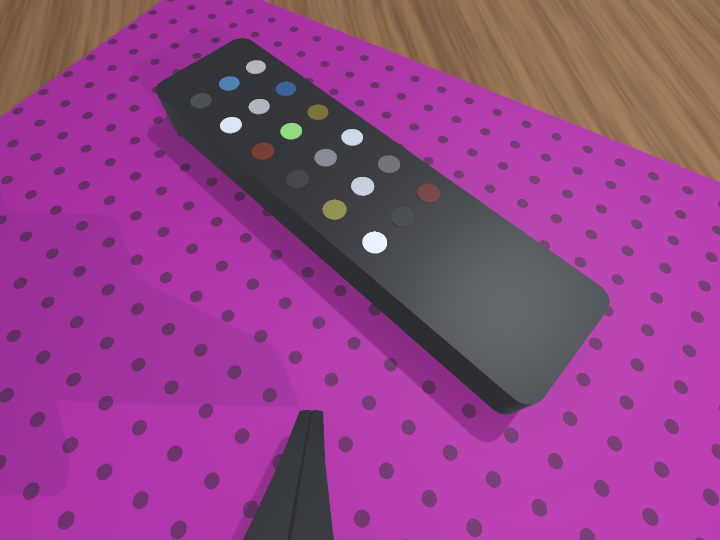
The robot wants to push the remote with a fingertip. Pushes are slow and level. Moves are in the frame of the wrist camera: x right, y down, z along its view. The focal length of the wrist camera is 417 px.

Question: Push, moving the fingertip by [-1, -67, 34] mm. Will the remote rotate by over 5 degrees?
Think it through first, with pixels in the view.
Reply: The push goes from [312, 421] to [320, 178].
In the view, it goes mostly up.
The center of mass is at [353, 195].
The push's line passes left of the center of mass.
Pushing up, left of the center of mass, turns it clockwise.
Answer: Yes
